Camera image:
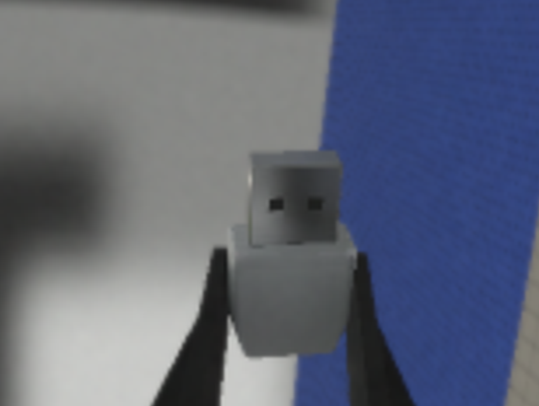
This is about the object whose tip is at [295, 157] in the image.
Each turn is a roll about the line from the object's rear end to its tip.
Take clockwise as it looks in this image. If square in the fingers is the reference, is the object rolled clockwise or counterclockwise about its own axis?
Counterclockwise
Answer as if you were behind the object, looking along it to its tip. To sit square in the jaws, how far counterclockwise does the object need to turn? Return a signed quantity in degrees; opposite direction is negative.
10.0
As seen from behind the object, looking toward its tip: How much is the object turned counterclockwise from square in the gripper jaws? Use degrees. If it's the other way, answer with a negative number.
-10.0
